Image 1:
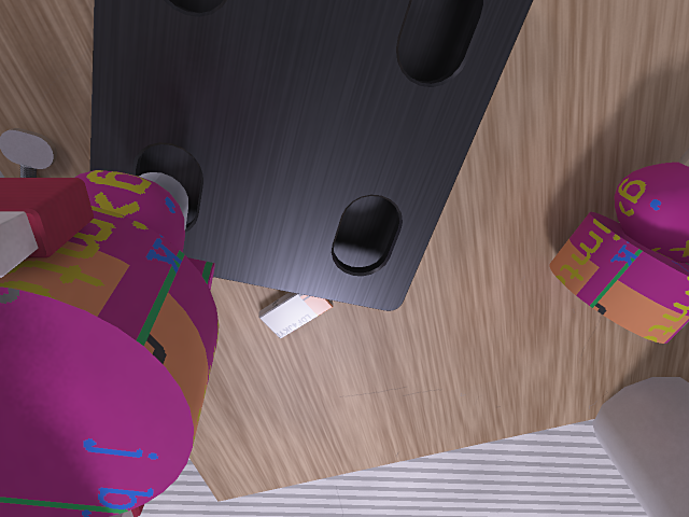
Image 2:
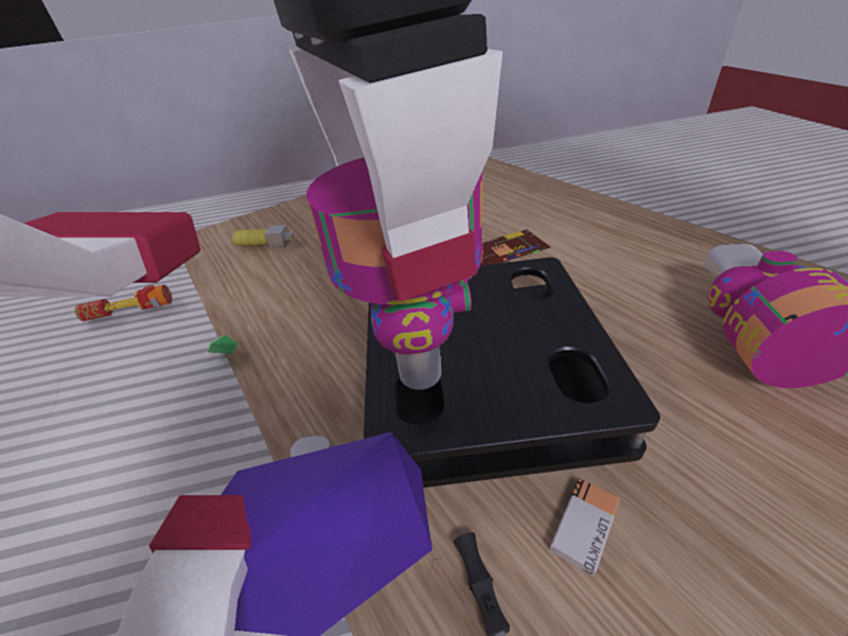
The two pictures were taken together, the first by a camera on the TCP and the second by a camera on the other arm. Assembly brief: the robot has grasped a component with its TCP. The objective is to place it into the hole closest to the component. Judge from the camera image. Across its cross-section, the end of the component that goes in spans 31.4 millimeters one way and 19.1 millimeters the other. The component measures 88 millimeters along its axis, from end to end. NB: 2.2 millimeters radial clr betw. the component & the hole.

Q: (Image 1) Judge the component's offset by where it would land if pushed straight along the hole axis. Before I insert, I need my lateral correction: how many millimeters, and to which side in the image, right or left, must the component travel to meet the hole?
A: 2.1 mm, left
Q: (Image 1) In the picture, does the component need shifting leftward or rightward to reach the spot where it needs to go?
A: It needs shifting leftward.
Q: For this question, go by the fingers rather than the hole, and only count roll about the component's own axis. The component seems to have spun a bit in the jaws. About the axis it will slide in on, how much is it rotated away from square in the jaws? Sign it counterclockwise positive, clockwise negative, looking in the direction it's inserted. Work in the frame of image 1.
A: -16°
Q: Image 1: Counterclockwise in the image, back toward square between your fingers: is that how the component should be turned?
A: Yes
